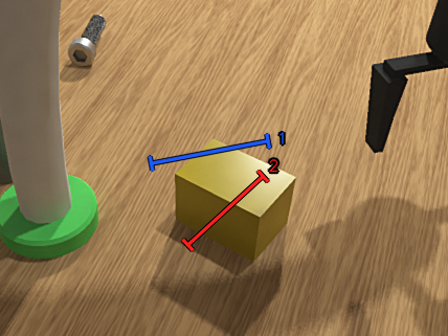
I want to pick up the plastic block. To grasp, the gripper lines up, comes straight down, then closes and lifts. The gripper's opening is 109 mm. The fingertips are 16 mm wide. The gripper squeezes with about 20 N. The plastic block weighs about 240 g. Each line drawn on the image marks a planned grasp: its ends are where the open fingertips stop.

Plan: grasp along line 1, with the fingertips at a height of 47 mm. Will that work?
No
